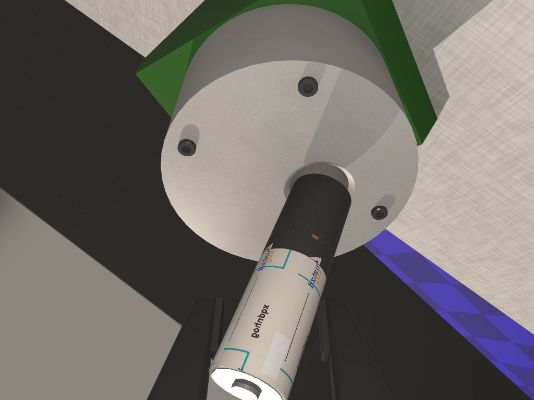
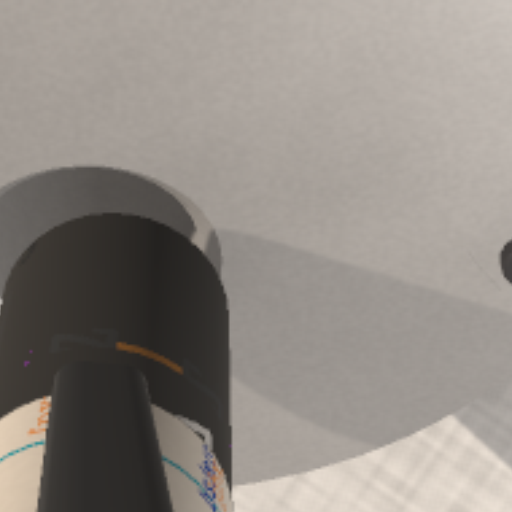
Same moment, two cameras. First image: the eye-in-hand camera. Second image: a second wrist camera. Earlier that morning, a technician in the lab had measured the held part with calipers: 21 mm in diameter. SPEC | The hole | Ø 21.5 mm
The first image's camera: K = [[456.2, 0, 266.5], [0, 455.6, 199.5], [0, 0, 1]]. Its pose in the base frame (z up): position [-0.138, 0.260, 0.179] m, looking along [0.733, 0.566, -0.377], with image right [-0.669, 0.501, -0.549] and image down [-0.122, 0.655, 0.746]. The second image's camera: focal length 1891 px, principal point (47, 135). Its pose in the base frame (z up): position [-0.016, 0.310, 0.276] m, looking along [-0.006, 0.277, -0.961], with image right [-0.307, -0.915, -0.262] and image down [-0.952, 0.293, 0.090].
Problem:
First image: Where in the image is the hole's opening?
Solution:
(319, 190)
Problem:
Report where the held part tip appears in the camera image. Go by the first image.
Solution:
(321, 195)
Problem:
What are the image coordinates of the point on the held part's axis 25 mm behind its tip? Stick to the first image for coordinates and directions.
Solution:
(300, 250)
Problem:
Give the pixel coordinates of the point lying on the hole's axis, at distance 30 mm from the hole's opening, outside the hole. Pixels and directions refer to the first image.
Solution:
(326, 252)
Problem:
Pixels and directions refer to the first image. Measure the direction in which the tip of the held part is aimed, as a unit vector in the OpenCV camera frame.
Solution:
[0.34, -0.69, 0.63]
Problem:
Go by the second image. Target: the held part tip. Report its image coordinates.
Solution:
(114, 315)
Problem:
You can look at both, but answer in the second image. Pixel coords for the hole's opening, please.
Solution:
(86, 265)
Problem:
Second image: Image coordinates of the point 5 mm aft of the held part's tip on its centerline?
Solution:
(111, 340)
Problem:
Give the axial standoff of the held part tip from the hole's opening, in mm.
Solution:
6
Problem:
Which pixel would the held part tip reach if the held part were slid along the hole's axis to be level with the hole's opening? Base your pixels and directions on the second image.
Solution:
(113, 269)
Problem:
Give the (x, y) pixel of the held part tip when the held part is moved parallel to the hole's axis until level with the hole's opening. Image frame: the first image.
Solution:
(320, 184)
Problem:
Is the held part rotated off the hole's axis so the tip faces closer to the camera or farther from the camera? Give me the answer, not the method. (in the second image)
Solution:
Farther
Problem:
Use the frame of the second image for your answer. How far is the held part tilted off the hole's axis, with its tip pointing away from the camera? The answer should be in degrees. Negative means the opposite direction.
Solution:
19.9
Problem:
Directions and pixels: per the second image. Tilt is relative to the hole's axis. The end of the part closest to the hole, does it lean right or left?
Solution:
It leans right.
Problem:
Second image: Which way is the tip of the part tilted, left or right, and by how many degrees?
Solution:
Right, 3.4 degrees
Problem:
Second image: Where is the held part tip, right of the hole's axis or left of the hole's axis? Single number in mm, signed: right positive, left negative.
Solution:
3
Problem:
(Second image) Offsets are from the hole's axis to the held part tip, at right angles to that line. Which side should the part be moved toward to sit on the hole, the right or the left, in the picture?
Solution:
left
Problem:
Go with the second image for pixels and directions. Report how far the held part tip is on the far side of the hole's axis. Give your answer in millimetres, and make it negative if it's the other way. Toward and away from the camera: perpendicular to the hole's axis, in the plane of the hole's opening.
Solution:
1
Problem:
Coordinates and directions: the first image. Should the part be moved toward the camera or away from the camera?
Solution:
away from the camera
